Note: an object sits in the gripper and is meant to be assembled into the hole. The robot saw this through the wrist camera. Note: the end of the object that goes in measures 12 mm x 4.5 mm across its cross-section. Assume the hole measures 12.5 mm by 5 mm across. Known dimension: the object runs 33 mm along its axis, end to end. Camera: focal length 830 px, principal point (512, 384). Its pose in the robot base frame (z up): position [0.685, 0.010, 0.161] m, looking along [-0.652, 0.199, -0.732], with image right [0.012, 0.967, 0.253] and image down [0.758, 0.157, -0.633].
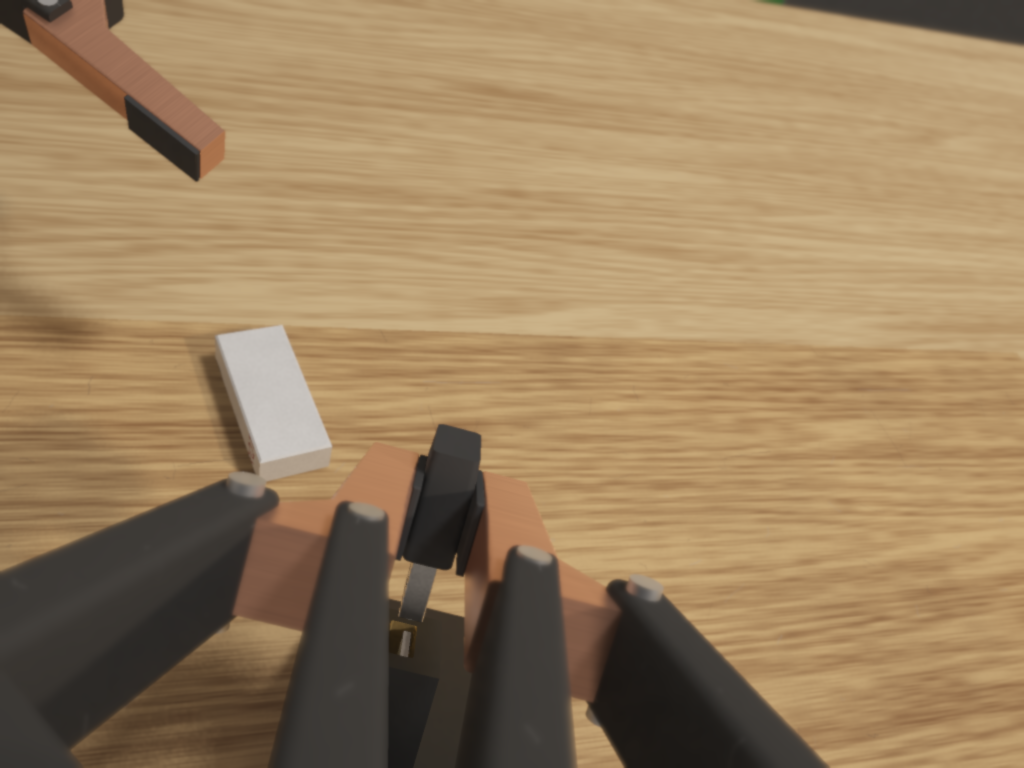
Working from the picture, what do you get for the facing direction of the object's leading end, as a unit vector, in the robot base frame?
[0.55, -0.07, -0.83]
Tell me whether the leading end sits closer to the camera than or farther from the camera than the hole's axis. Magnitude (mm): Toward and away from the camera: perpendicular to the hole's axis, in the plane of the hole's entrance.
5.0 mm farther
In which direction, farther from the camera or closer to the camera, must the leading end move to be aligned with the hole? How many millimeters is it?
5.0 mm closer
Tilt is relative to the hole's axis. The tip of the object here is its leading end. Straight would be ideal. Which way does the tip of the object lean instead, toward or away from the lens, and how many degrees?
Away from the lens, 6.1°
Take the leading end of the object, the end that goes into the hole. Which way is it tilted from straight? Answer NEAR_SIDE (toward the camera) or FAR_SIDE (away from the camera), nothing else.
FAR_SIDE
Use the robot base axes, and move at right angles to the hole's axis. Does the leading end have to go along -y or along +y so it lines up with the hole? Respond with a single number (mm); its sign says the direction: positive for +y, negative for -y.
-1.0
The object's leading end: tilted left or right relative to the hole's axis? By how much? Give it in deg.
0.2° right
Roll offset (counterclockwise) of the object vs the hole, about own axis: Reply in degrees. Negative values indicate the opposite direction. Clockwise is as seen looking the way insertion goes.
-0.5
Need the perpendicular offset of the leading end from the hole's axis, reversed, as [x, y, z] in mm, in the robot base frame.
[3.7, -1.0, 3.1]
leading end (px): (413, 603)
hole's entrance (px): (402, 638)
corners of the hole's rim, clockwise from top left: (391, 619), (417, 626), (413, 658), (385, 651)
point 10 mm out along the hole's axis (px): (416, 587)
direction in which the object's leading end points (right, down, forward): [-0.27, 0.93, 0.24]
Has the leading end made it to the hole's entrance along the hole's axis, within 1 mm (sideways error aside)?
no
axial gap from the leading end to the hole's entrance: 4.8 mm
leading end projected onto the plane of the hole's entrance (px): (406, 626)
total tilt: 6.1°
